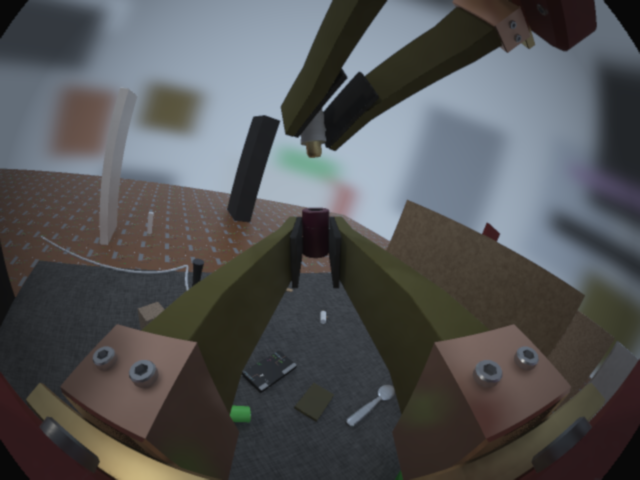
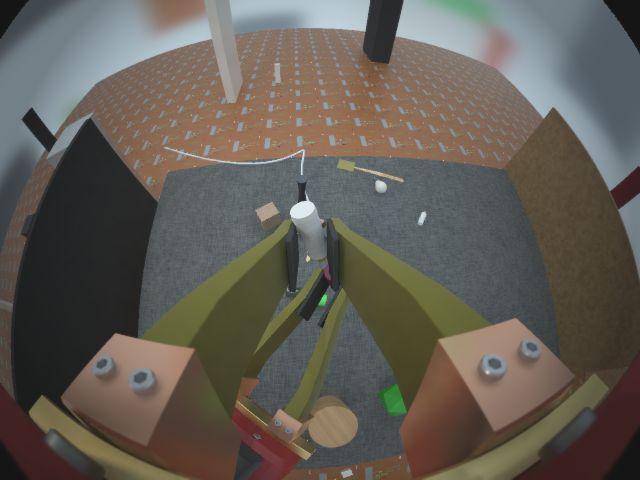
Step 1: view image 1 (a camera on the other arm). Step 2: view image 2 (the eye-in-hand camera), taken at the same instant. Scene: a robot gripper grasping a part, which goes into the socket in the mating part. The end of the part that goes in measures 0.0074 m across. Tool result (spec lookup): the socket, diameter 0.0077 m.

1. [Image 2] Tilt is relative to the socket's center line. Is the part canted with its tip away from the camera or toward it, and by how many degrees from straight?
Tip toward the camera, 8°
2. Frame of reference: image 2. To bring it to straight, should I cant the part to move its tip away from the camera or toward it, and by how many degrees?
Tip away from the camera, 8°
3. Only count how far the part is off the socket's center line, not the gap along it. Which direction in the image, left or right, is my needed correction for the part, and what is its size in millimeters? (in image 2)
Right, 4 mm
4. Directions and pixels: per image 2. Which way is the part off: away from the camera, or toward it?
toward
